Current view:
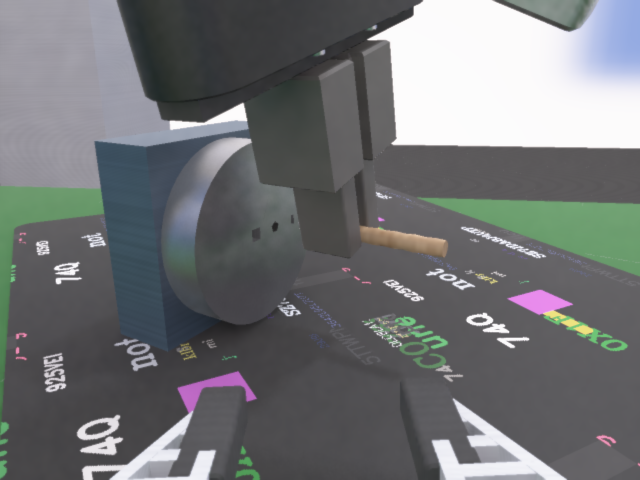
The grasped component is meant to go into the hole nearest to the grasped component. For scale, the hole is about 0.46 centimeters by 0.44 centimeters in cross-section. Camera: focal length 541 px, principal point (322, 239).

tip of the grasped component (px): (301, 223)
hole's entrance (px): (275, 226)
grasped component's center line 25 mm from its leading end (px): (355, 233)
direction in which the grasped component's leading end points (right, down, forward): [-0.85, -0.16, 0.50]
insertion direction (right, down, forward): [-0.85, -0.16, 0.50]
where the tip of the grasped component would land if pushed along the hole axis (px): (275, 218)
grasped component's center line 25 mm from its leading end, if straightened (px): (355, 233)
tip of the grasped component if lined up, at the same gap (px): (300, 231)
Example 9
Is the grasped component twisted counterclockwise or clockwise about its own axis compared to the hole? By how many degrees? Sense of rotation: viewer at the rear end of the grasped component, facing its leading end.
Hard to tell from this view: probably between 13.0° clockwise and 27.0° counterclockwise. I'd look again from closer, or from another side.
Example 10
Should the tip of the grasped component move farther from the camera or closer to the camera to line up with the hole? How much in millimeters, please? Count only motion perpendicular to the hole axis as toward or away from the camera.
0.8 mm farther
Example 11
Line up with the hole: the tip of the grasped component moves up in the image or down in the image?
down
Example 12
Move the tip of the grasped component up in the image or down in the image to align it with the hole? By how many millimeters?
3.3 mm down
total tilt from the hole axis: 0.0°
